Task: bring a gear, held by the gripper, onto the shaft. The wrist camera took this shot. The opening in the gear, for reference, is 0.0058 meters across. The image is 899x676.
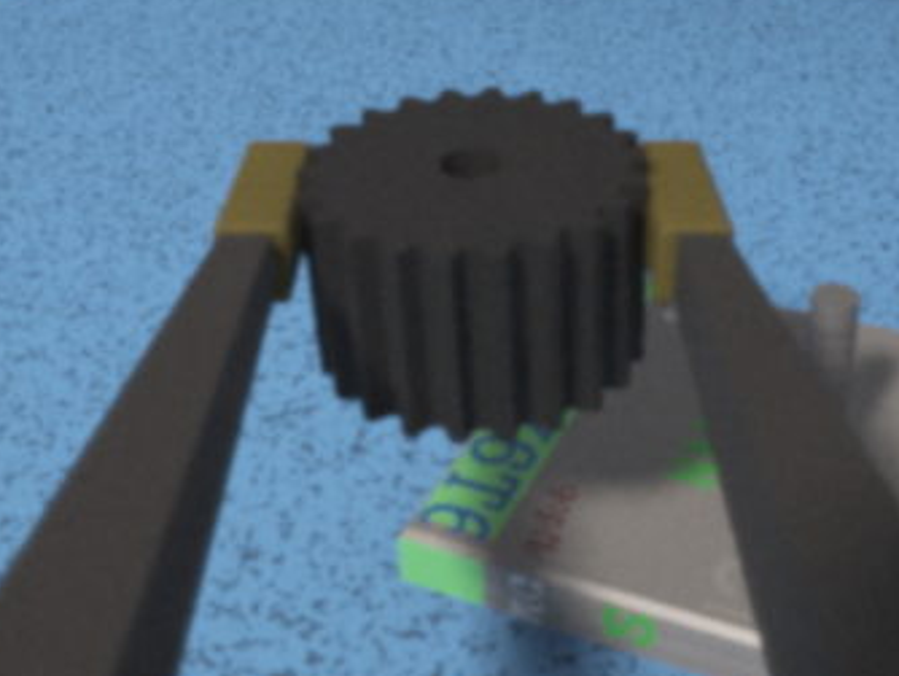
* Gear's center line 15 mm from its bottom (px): (473, 205)
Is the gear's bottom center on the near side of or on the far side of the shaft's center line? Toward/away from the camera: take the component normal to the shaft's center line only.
Near side
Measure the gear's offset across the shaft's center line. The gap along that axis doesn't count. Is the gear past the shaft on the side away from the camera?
No
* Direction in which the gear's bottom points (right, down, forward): [0.05, 0.86, 0.50]
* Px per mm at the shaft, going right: 9.6
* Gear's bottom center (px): (481, 336)
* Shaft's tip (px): (835, 294)
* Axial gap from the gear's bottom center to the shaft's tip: 3.5 mm
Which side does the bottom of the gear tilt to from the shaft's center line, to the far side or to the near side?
Far side
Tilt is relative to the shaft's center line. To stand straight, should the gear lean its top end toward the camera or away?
away
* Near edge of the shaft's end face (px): (838, 307)
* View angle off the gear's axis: 54°
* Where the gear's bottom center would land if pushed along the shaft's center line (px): (482, 366)
